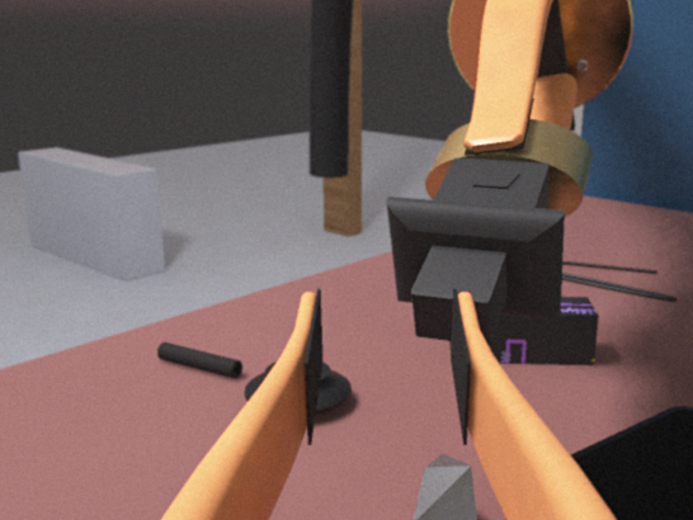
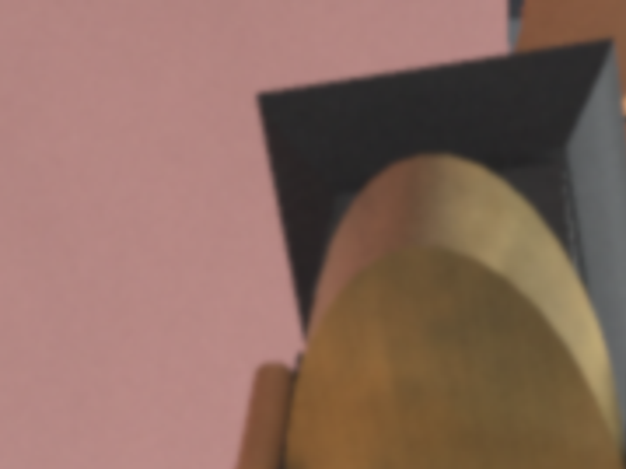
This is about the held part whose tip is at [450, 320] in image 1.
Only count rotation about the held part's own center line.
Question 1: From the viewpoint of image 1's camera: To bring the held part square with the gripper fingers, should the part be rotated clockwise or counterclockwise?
counterclockwise
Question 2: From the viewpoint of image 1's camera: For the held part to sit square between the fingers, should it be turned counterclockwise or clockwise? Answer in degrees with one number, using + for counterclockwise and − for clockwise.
+9
